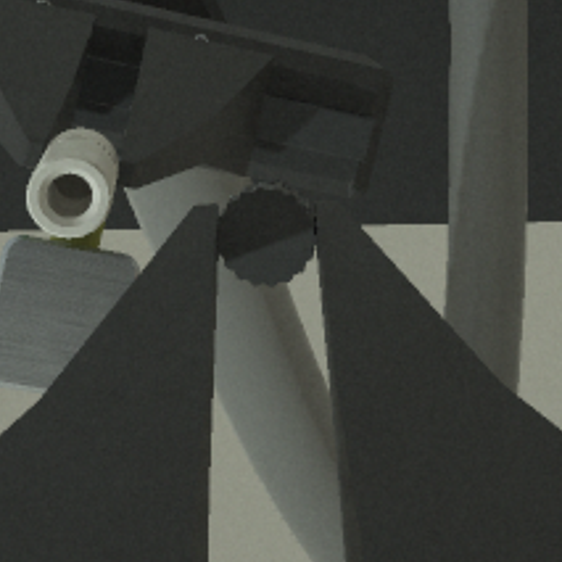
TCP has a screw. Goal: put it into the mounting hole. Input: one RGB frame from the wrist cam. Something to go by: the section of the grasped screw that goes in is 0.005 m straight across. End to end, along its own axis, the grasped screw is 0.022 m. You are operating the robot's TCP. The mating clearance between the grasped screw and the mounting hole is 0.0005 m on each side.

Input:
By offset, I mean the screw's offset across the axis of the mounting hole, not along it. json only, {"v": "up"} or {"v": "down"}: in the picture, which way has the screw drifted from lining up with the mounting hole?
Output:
{"v": "down"}
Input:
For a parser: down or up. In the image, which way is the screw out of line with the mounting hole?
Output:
down
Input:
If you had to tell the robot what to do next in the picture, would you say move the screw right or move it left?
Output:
I'd say move it left.
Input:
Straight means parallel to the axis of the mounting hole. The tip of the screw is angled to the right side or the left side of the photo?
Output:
It is angled to the right side.
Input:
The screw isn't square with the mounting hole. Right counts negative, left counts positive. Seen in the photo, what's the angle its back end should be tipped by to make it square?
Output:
-8°
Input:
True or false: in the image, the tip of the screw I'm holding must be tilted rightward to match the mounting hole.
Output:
False
